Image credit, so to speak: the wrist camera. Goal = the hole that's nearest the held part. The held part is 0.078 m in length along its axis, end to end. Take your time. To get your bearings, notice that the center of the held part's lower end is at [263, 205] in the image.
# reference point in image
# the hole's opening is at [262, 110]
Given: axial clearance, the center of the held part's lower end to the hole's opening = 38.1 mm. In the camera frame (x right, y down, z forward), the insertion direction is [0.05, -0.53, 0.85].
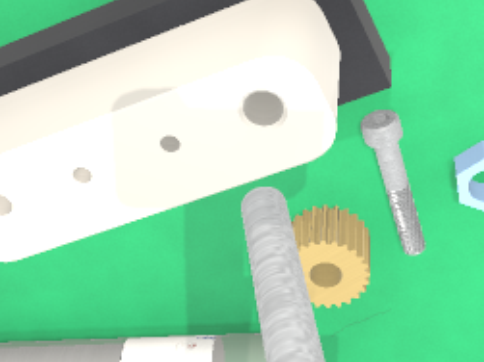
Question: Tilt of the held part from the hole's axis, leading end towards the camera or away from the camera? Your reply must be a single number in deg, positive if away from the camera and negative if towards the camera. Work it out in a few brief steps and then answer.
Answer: Leading end at [263, 205]
30 mm back along its center line: [280, 290]
If it were straight, that would be at [249, 302]
The difference has a component of 13.9 px towards the camera
At about 3.84 px/mm, that's 13.9 / 3.84 = 3.6 mm
Its rear end leans asin(3.6 / 30) = 7° that way, so its leading end points away from the camera
Final answer: 7
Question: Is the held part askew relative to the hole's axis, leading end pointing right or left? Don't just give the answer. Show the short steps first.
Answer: Leading end at [263, 205]
30 mm back along its center line: [280, 290]
If it were straight, that would be at [249, 302]
The difference has a component of 29.0 px right
At about 5.19 px/mm, that's 29.0 / 5.19 = 5.6 mm
Its rear end leans asin(5.6 / 30) = 11° that way, so its leading end points left
Final answer: left
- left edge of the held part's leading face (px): [241, 204]
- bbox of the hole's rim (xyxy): [242, 93, 283, 128]
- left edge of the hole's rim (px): [242, 107]
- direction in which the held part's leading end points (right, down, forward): [-0.15, -0.44, 0.88]
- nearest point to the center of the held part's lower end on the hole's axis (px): [246, 203]
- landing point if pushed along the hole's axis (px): [277, 112]
